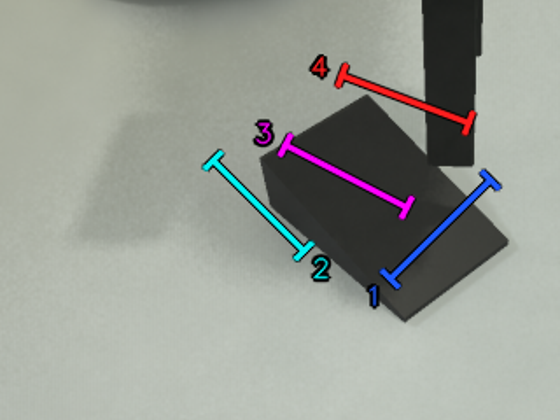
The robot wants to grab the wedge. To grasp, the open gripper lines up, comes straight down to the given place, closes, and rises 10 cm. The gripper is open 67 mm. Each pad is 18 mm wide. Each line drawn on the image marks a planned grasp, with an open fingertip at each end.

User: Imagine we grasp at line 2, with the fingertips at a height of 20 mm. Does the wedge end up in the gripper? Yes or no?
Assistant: No
